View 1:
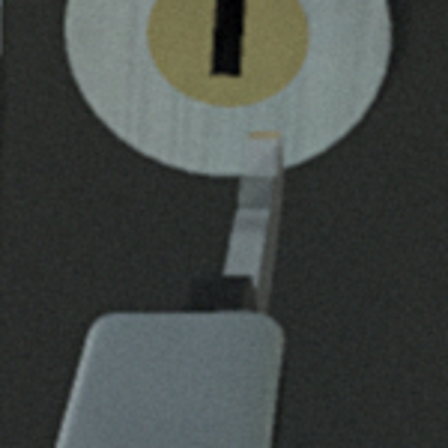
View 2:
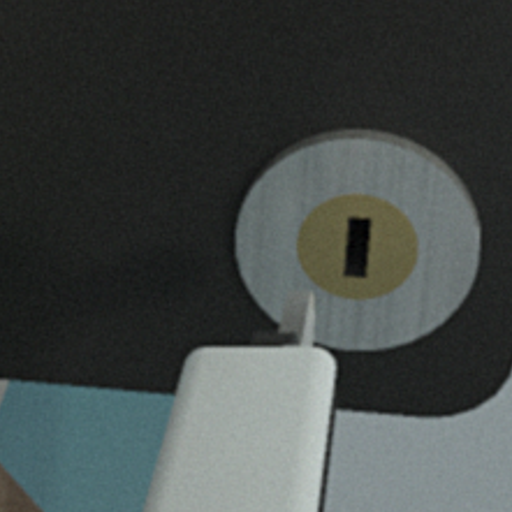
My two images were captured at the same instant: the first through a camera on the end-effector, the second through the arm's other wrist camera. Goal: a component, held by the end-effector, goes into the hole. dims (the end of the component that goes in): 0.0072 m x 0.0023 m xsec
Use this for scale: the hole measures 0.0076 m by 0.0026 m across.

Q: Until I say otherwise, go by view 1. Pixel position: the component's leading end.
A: [268, 142]
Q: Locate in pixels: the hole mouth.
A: [228, 35]
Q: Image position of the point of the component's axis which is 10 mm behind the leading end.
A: [252, 244]
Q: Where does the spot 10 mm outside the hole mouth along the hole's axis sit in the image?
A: [215, 103]
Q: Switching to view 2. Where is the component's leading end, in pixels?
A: [303, 310]
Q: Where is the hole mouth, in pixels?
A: [357, 247]
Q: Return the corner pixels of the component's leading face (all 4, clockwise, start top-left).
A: [291, 300], [314, 300], [314, 320], [291, 321]
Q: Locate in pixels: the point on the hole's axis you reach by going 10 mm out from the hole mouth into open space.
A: [348, 306]
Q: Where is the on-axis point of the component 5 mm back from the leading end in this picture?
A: [298, 336]
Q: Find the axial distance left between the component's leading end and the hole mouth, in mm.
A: 12.9
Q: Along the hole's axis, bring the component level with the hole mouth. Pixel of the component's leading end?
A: [318, 234]
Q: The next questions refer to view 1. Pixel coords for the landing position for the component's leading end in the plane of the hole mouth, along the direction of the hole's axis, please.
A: [280, 52]
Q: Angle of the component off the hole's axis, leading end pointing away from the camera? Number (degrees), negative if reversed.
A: -10
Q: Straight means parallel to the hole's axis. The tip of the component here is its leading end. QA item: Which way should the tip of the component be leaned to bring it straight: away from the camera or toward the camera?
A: The tip should be leaned 10° away from the camera.
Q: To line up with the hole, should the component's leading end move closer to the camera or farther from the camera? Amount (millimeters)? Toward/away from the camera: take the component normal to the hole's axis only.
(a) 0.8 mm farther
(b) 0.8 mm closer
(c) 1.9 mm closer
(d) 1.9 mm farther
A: b
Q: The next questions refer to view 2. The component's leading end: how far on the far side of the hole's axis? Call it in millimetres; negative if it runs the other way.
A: -0.8
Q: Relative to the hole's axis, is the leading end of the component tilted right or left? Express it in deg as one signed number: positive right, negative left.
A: 0
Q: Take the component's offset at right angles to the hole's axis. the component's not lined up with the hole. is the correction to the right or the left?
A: to the right
